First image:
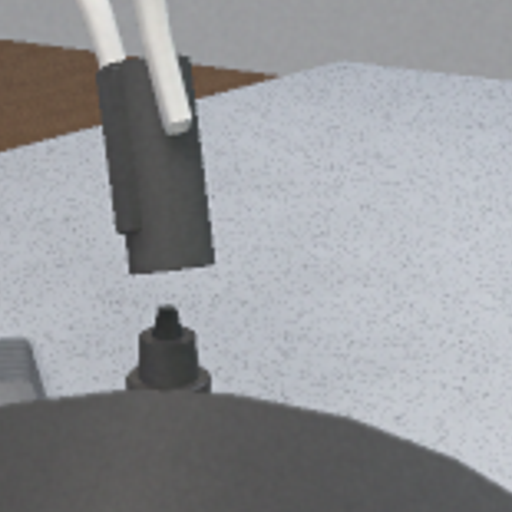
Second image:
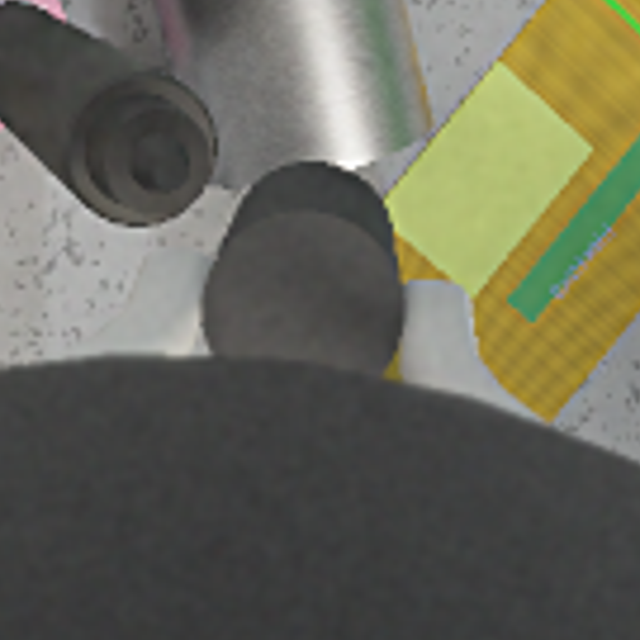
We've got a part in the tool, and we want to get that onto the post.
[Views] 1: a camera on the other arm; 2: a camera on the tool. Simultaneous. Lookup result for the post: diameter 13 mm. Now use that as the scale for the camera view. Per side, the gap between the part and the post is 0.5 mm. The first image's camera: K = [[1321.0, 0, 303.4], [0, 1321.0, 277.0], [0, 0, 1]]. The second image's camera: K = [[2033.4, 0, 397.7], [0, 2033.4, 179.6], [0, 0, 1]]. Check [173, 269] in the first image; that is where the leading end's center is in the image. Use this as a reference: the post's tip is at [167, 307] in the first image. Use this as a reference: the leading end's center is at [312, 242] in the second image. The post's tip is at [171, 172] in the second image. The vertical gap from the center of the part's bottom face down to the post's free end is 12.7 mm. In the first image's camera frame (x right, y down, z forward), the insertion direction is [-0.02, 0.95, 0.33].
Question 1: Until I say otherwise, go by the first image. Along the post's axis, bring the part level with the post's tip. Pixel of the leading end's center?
[174, 330]
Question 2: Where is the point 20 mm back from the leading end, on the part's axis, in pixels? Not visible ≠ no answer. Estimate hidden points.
[159, 166]
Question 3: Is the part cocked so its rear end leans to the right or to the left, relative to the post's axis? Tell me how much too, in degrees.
Left, 6°
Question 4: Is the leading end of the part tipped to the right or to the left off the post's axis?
Right
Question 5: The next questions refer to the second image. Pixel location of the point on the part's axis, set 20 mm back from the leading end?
[308, 273]
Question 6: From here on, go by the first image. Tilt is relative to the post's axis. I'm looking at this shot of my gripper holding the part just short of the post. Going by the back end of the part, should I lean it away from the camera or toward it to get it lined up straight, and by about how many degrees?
Toward the camera, 17°
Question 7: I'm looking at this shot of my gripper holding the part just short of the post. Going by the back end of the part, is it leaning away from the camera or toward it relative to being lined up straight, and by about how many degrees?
Away from the camera, 17°
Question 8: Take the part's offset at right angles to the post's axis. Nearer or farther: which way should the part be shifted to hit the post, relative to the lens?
Farther
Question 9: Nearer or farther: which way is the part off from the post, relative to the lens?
Nearer
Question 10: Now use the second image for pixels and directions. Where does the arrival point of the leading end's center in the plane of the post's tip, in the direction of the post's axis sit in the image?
[278, 219]
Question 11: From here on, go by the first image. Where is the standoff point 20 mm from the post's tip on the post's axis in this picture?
[165, 214]
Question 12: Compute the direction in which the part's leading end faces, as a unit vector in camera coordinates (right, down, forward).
[0.12, 0.99, 0.05]
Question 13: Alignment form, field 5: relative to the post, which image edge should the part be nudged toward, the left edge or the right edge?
Left edge
